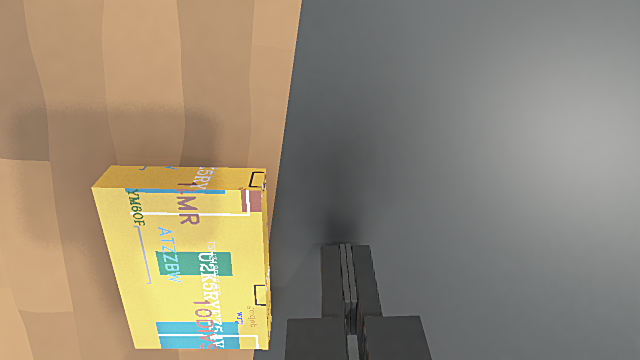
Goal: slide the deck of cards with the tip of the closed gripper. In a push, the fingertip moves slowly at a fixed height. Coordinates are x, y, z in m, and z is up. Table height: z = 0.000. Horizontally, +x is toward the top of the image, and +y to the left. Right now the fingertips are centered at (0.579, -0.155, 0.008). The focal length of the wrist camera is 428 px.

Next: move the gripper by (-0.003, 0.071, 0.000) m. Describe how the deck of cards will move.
It slides along with almost no turn.

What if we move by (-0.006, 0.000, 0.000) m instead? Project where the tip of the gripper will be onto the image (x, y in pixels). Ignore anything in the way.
(344, 269)
